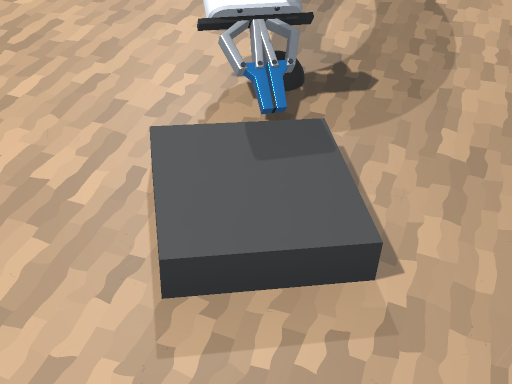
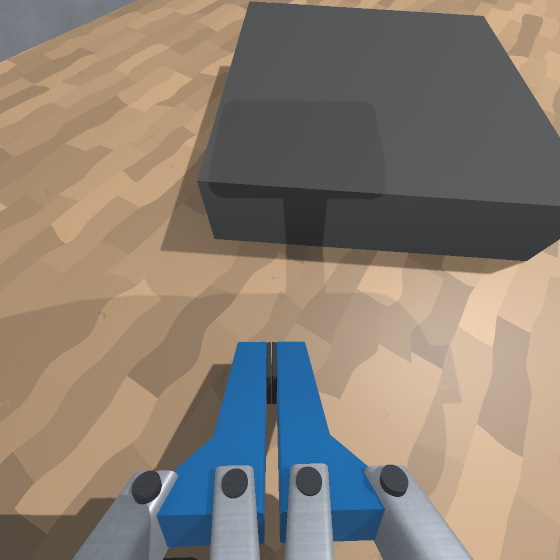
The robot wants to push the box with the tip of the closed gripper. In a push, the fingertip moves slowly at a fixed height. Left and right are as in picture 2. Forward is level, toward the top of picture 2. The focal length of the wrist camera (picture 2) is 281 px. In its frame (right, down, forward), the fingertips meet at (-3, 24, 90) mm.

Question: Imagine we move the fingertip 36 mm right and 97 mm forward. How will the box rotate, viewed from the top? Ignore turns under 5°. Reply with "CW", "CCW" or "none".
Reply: none

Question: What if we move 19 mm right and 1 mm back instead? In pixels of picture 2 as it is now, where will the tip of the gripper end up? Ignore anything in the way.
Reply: (332, 359)

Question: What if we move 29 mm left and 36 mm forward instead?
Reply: (196, 259)

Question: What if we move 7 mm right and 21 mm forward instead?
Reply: (291, 296)
